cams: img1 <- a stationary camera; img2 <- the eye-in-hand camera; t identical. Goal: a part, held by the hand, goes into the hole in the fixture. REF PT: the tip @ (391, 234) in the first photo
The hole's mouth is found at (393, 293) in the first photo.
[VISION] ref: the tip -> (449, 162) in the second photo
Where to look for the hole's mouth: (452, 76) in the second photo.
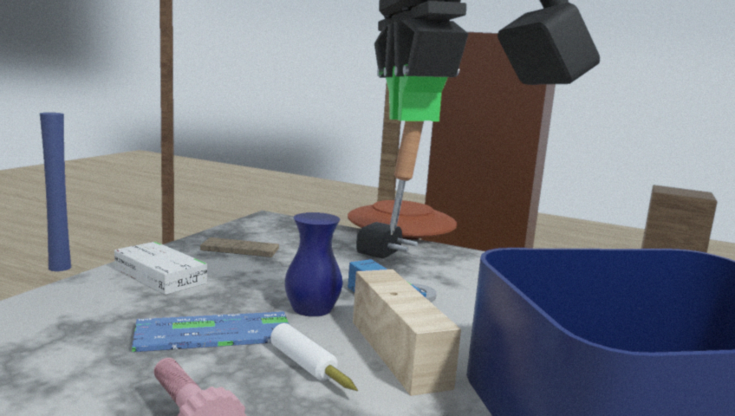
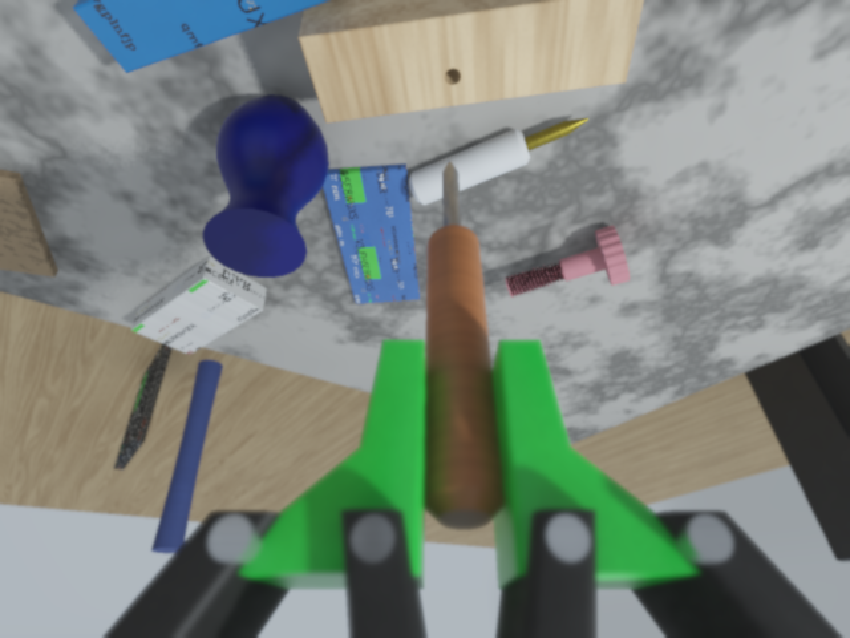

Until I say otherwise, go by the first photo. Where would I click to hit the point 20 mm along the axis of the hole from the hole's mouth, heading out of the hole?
(396, 261)

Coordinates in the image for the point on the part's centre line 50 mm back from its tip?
(408, 149)

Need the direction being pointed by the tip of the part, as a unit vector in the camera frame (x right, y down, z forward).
[-0.19, 0.97, 0.14]

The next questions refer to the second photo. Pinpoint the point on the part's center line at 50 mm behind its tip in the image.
(455, 299)

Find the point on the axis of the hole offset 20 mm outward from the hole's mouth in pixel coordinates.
(459, 116)

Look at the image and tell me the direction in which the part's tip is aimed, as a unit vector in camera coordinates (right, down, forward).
[0.00, -0.72, 0.69]

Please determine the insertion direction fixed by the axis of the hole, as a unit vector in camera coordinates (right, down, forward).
[-0.06, -0.81, 0.58]

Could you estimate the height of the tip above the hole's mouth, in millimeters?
34.9 mm

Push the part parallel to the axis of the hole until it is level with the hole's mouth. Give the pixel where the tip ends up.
(440, 88)

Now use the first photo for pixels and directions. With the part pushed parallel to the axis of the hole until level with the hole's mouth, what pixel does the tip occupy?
(386, 291)

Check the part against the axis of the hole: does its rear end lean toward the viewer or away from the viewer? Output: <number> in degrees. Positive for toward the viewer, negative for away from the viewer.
-6.0

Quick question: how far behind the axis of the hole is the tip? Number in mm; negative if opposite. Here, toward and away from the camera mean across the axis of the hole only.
2.4

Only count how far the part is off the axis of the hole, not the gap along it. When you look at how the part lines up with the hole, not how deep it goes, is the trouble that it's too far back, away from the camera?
Yes

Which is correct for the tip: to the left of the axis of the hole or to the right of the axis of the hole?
Left

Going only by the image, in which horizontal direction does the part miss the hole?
Leftward

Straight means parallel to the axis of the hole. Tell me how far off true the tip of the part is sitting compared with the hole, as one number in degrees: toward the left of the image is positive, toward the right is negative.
6.6°

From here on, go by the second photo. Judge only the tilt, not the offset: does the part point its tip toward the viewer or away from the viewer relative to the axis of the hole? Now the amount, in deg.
Away, 8.7 degrees

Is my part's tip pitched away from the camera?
Yes.
